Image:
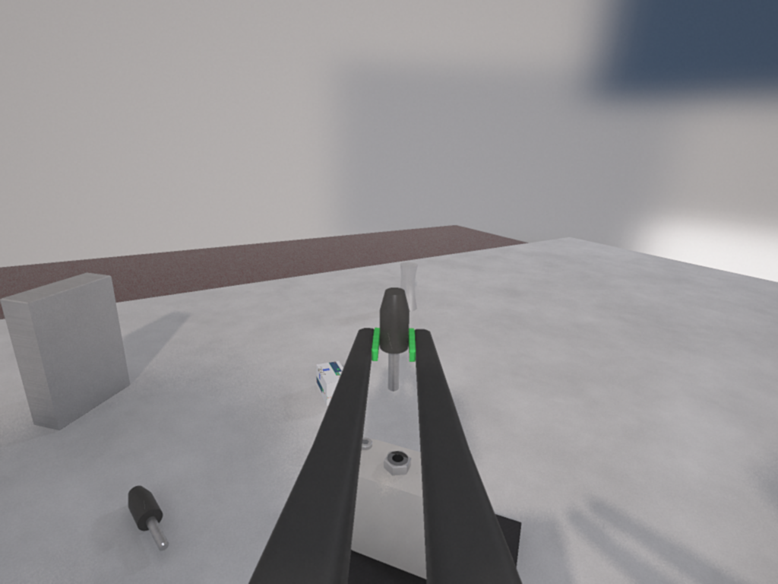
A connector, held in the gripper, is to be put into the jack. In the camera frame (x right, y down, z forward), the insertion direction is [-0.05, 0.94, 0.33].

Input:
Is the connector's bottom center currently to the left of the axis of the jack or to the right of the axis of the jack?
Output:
left
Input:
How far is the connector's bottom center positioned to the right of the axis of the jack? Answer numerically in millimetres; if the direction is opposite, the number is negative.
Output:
-3.3
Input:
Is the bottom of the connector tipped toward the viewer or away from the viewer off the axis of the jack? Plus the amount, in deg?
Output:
away, 4°
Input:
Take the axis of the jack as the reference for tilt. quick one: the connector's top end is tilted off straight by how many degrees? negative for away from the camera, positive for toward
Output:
+4°
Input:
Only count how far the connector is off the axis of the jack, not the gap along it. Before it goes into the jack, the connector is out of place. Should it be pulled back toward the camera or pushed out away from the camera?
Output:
Pushed out
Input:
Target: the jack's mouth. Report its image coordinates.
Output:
x=397, y=458
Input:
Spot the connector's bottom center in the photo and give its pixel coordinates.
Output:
x=393, y=389
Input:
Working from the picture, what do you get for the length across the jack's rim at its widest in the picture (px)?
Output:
12 px
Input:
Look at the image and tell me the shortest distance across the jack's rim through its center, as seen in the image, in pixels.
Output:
8 px
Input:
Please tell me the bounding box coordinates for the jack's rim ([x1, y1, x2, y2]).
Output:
[391, 454, 403, 462]
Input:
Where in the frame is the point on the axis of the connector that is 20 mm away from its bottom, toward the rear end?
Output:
x=394, y=341
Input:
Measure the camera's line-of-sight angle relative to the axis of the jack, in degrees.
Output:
50°
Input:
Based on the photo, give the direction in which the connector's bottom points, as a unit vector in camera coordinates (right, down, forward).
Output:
[-0.01, 0.92, 0.39]
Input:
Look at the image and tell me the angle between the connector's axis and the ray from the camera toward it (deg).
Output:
54°
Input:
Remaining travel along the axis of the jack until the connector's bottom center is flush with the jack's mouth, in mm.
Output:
32.2 mm
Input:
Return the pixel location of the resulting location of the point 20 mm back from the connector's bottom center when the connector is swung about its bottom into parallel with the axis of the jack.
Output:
x=396, y=339
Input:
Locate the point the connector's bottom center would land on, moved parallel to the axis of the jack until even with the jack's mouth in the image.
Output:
x=389, y=460
